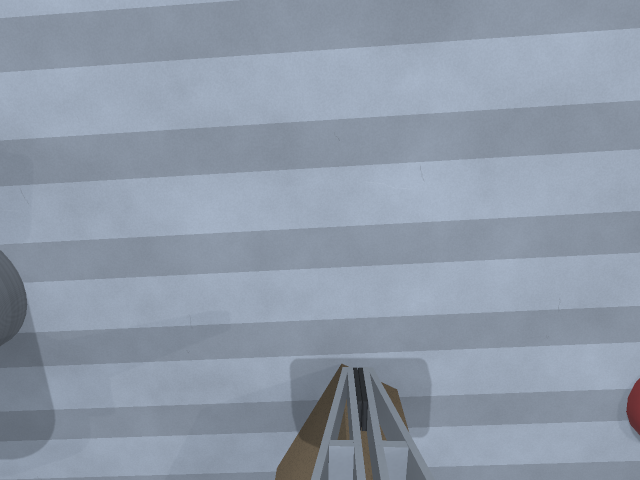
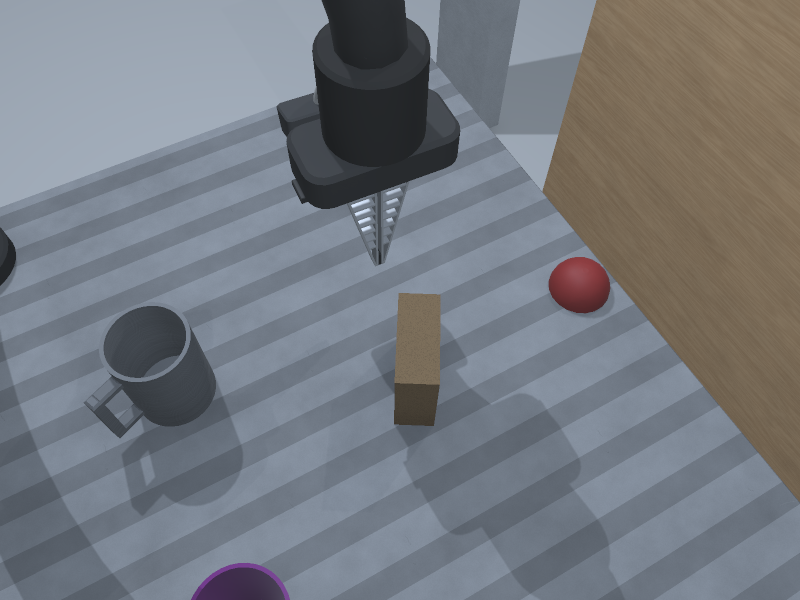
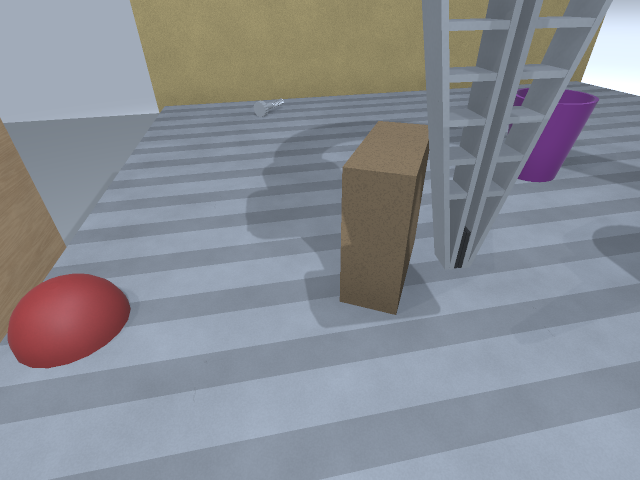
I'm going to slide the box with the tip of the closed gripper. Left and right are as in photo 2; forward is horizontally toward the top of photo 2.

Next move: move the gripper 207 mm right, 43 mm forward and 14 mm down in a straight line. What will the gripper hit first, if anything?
Nothing
